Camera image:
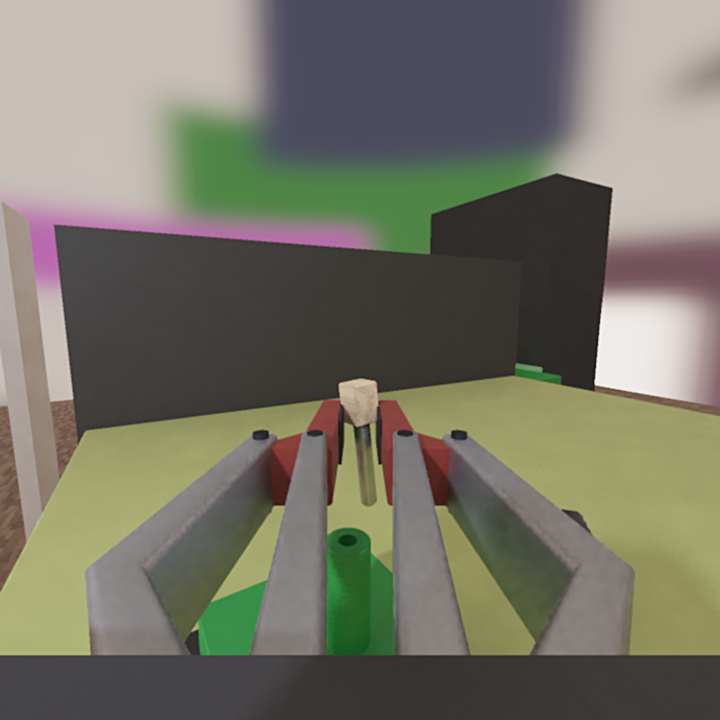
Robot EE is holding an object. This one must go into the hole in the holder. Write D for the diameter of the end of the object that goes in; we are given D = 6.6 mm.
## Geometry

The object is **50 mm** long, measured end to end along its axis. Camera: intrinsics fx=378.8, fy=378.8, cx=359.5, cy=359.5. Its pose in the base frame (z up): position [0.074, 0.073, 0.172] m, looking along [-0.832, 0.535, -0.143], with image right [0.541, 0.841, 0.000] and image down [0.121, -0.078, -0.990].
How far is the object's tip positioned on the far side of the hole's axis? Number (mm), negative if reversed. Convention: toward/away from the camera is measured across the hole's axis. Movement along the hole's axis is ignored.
+9.5

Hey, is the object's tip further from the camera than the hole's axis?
Yes

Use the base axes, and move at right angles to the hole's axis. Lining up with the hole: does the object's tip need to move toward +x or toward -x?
+x

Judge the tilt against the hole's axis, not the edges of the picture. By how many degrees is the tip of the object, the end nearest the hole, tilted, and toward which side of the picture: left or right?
6° to the right

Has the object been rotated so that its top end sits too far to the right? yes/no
no

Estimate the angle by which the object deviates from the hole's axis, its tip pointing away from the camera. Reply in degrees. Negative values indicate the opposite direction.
-1

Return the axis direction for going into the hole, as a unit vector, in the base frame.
[0.00, 0.00, -1.00]

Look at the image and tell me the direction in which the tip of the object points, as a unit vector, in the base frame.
[0.07, 0.07, -1.00]

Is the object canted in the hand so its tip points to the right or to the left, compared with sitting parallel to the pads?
Right
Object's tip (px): (369, 503)
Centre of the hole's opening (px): (347, 540)
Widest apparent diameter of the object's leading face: 12 px
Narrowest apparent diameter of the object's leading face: 6 px
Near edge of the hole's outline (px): (347, 546)
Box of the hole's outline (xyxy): [338, 534, 357, 546]
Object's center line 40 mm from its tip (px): (359, 406)
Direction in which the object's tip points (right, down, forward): [0.10, 0.99, 0.13]
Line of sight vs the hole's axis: 56°
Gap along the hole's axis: 9.7 mm
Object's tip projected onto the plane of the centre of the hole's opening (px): (369, 525)
